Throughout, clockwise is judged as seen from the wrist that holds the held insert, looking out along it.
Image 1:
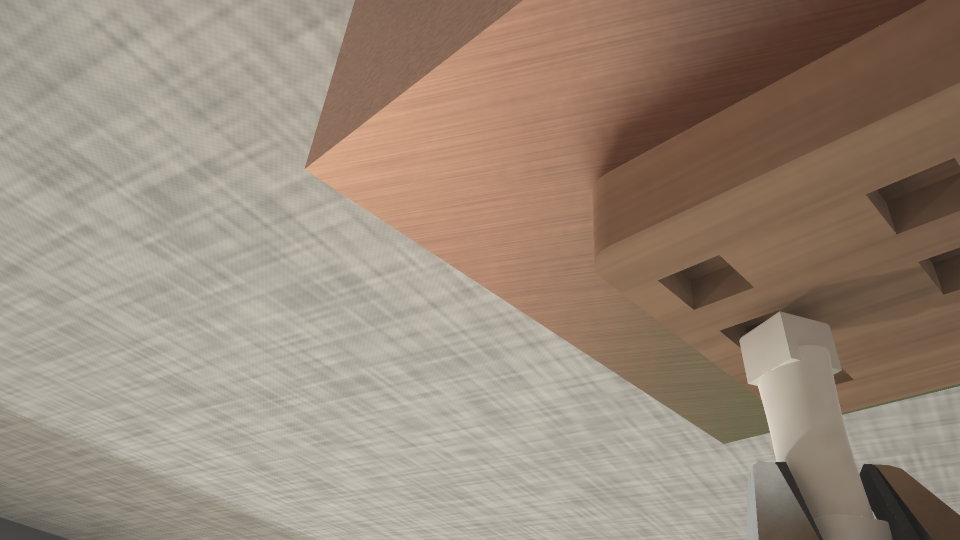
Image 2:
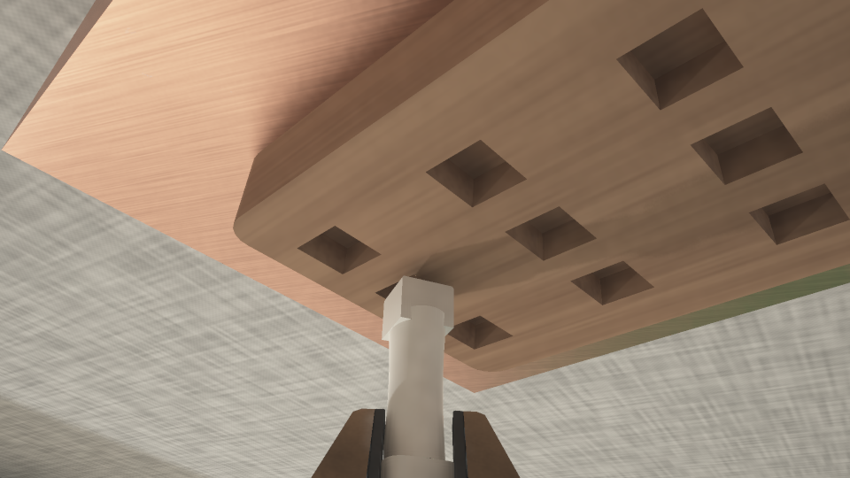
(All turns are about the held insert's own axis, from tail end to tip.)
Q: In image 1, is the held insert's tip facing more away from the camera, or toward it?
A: away
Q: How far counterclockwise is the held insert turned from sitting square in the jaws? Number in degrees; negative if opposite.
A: -21
